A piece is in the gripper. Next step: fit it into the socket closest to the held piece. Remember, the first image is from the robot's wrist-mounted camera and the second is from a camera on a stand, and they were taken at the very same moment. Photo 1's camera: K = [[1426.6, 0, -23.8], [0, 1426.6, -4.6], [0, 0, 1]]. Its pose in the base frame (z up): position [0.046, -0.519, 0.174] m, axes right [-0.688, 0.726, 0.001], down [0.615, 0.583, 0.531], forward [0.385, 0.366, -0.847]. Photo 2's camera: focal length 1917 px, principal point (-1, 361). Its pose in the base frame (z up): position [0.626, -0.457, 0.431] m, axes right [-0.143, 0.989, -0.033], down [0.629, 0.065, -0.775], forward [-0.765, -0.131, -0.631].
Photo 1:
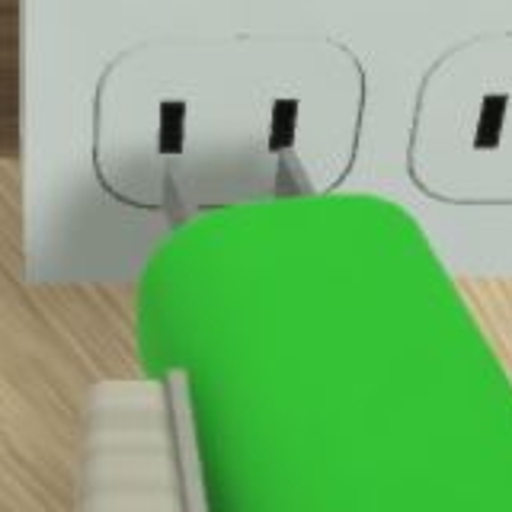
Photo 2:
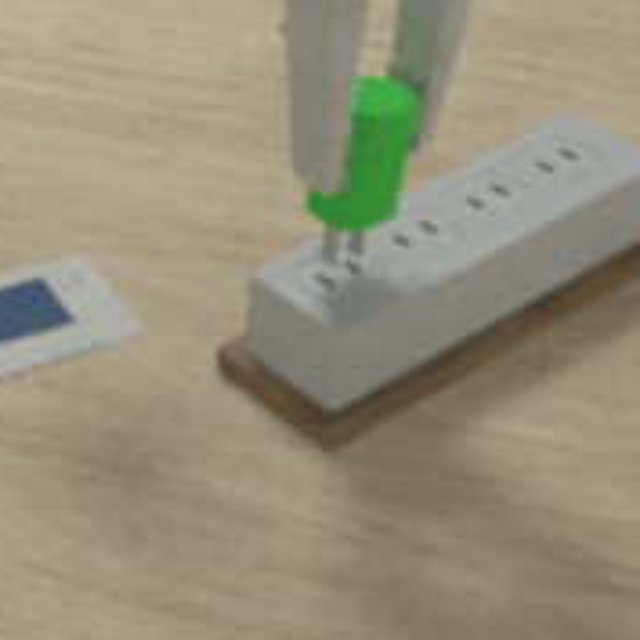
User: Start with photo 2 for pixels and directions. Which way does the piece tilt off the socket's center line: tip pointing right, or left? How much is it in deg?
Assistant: 4.7° left
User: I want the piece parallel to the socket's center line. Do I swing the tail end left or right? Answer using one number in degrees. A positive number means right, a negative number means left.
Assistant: -4.7
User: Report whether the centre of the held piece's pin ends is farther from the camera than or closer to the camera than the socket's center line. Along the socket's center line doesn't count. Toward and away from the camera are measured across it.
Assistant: Closer
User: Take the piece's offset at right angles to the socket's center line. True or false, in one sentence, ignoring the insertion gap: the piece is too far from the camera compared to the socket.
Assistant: False, it is not too far from the camera.
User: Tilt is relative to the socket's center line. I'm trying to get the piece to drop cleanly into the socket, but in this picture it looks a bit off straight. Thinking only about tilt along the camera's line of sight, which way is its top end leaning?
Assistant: Away from the camera
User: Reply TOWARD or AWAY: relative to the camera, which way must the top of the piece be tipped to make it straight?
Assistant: TOWARD
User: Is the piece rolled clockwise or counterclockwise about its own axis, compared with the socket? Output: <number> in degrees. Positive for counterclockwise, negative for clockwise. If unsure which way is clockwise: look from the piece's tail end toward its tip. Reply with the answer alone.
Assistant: -0.1
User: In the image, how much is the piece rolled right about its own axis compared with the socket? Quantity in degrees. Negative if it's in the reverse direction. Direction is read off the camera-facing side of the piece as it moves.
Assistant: -0.1
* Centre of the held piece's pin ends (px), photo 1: (225, 173)
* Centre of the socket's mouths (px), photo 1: (227, 126)
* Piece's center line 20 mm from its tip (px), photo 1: (281, 301)
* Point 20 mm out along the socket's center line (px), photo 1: (256, 245)
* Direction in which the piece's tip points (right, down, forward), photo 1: [-0.13, -0.52, 0.84]
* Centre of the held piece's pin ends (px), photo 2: (340, 259)
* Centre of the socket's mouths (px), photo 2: (338, 273)
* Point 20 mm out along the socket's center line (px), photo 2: (343, 224)
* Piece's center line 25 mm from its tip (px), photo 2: (353, 193)
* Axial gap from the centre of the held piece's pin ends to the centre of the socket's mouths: 7 mm
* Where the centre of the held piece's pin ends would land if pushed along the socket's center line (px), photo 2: (338, 276)
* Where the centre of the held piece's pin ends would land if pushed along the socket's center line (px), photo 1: (216, 133)
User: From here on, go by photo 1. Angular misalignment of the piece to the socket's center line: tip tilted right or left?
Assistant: Left
